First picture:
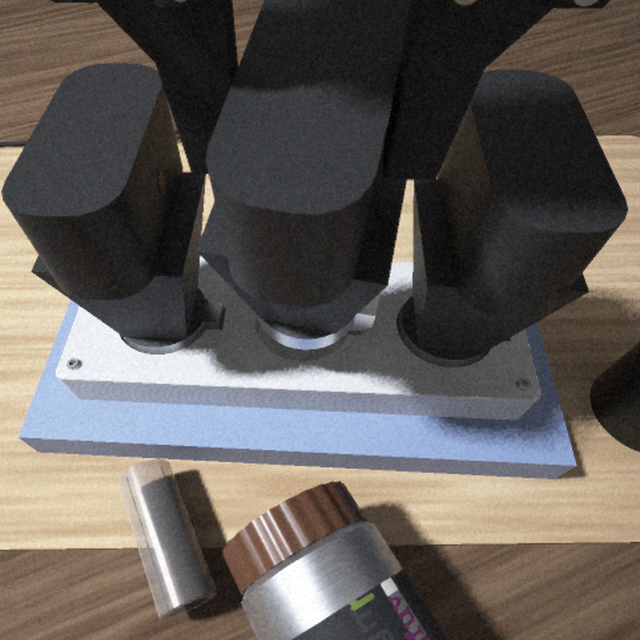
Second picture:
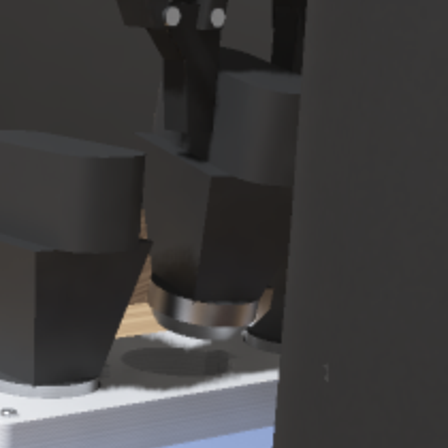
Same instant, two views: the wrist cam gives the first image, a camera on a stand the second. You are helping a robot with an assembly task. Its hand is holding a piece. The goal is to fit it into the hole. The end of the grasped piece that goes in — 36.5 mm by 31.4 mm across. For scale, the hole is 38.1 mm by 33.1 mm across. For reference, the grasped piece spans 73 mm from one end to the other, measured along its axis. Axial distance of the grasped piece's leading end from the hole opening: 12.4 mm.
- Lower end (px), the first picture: (305, 312)
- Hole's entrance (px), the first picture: (302, 321)
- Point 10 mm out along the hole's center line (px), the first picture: (303, 302)
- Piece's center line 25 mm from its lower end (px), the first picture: (308, 262)
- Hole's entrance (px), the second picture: (177, 361)
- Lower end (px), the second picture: (197, 324)
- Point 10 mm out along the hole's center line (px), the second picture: (179, 327)
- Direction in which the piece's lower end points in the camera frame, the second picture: [-0.13, 0.90, 0.42]
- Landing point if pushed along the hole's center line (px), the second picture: (194, 366)
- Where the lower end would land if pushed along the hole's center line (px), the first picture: (304, 336)

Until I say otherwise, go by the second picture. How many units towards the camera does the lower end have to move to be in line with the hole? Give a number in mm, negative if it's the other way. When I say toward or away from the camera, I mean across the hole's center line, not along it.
-4.0

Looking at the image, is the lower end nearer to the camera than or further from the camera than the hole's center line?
Nearer

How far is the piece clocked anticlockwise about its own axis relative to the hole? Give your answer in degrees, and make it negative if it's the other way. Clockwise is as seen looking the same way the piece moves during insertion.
-9.7

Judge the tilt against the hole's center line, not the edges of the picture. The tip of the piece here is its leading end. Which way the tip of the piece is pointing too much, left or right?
It points too much to the left.

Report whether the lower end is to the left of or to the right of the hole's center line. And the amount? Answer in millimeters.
5.1 mm right

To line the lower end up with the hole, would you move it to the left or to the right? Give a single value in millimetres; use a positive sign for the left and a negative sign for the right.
5.1

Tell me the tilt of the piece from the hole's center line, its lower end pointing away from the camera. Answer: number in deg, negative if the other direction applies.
6.6

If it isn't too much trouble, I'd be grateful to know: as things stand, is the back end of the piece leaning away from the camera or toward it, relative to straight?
Toward
